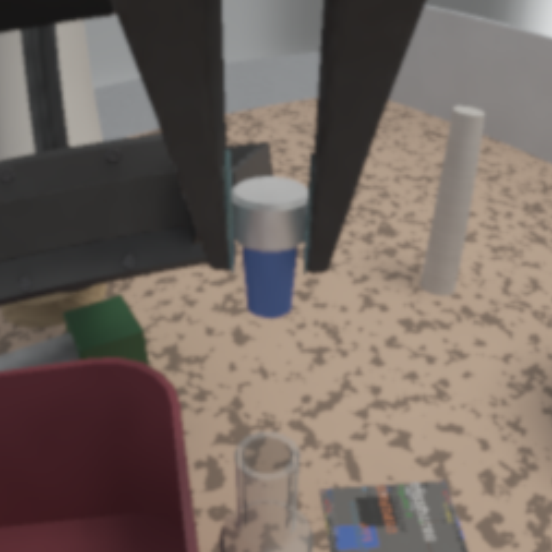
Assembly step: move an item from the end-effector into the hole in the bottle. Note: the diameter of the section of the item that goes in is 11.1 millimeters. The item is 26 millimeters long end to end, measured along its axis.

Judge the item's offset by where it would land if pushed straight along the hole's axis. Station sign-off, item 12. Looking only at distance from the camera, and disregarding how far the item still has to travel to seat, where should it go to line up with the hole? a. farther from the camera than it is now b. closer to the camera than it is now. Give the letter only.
b
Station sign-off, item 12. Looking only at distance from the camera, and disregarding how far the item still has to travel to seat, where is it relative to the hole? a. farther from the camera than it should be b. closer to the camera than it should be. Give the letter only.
a
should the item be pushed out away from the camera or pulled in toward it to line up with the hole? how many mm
pulled in toward the camera, 13 mm
